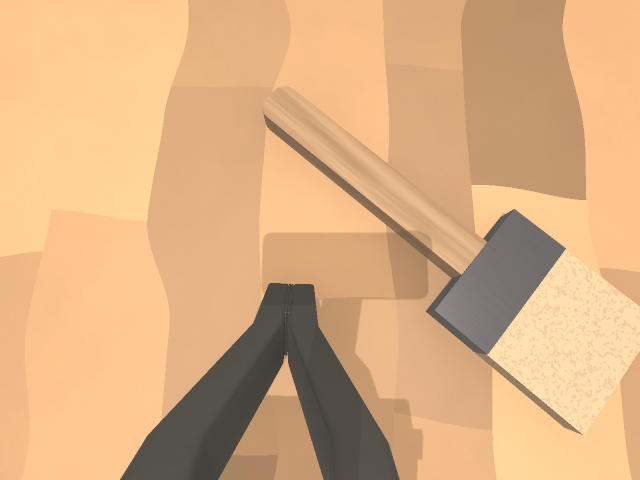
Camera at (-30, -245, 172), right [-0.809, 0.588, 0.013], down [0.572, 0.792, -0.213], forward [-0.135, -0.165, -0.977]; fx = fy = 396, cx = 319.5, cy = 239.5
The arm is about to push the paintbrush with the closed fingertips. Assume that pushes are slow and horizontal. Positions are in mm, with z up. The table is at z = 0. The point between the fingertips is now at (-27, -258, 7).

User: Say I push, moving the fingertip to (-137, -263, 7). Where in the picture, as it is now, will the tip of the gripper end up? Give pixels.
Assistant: (484, 149)

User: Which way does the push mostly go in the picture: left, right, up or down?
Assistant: right

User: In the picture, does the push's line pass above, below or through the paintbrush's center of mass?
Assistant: Above it

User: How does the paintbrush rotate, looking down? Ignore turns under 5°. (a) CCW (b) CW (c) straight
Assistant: b
